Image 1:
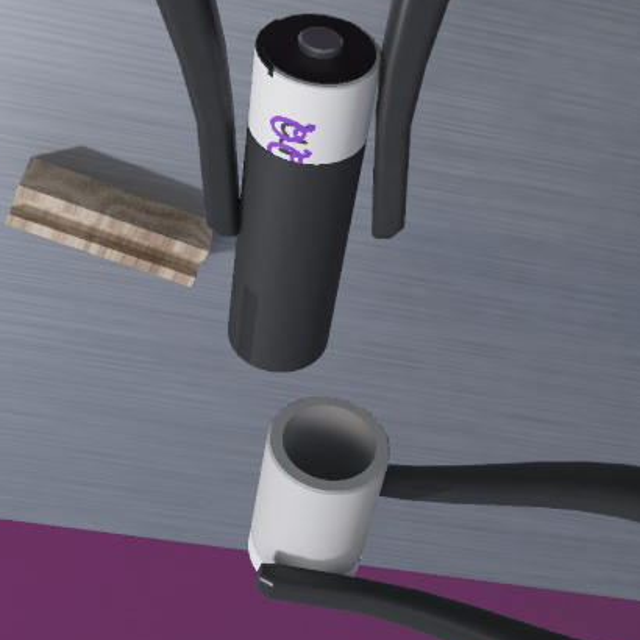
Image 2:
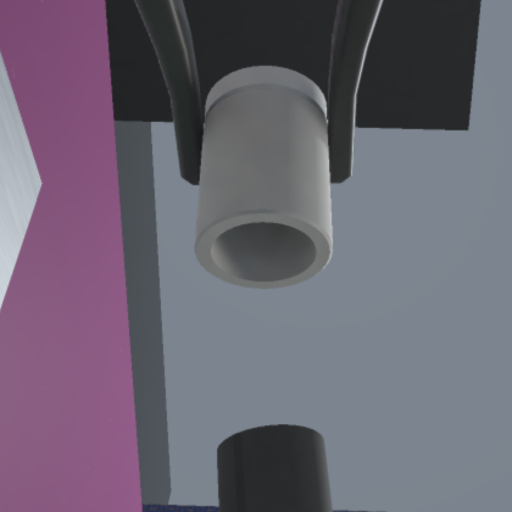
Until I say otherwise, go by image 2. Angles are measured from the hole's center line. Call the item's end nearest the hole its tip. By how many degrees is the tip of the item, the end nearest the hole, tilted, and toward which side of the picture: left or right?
5° to the left
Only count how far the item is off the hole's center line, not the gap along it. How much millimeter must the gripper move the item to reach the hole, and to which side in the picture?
1.2 mm to the left
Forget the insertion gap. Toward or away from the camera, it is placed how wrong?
Too far away from the camera
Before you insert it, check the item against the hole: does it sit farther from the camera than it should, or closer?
Farther
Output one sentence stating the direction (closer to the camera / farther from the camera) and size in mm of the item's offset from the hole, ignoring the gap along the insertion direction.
The item is 10.8 mm farther from the camera.
